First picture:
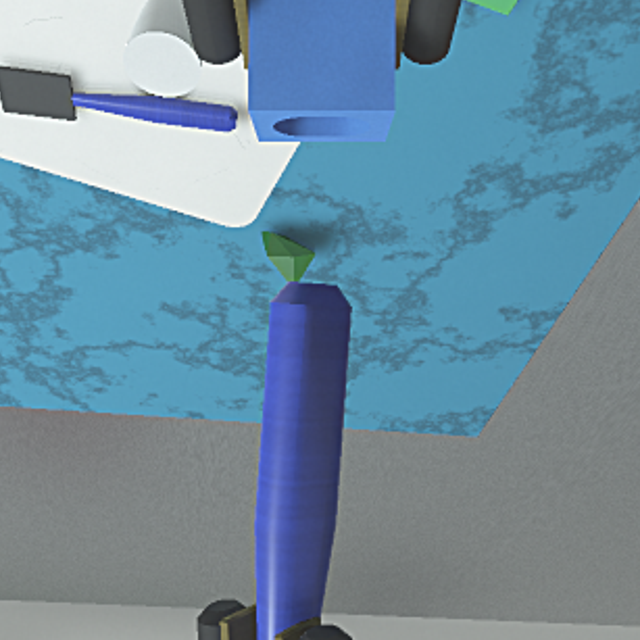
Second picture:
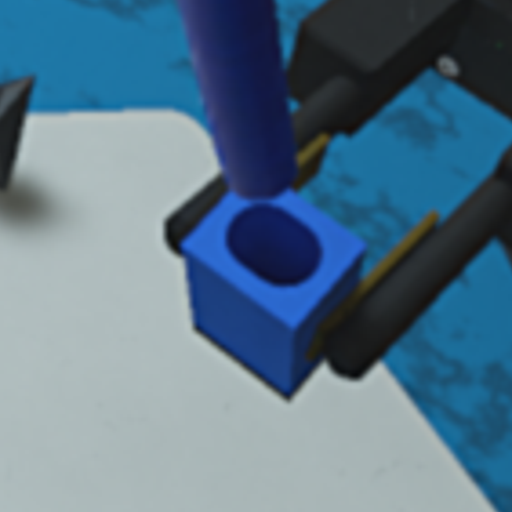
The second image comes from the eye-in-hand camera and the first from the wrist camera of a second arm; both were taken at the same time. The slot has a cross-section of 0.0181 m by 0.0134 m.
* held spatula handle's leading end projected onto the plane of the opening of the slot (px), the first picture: (313, 130)
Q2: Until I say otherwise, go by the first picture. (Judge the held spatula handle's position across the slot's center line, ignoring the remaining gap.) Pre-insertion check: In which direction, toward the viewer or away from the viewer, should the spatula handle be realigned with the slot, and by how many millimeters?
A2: Toward the viewer, 2.4 mm
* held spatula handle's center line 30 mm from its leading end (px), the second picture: (236, 60)
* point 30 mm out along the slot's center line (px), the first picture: (321, 289)
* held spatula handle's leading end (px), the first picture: (313, 283)
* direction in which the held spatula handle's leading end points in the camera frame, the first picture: [0.07, -1.00, -0.01]
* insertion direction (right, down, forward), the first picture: [0.00, -1.00, 0.05]
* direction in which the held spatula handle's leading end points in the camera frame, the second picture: [0.14, 0.37, 0.92]
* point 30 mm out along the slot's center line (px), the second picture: (275, 160)
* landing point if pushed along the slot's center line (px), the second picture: (257, 249)
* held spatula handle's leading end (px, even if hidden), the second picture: (257, 169)
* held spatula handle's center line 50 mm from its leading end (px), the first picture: (293, 549)
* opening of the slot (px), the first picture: (321, 127)
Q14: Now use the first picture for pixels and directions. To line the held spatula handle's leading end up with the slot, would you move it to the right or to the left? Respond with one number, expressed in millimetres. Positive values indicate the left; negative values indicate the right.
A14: -1.6
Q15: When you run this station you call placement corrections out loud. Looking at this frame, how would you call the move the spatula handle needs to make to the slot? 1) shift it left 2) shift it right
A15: 2
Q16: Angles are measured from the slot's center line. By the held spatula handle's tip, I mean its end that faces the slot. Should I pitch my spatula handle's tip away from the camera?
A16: Yes.
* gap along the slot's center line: 28.7 mm
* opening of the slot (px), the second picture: (273, 244)
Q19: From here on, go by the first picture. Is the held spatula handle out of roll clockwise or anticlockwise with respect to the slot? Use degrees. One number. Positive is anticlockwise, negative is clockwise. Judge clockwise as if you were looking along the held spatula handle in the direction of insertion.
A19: -31
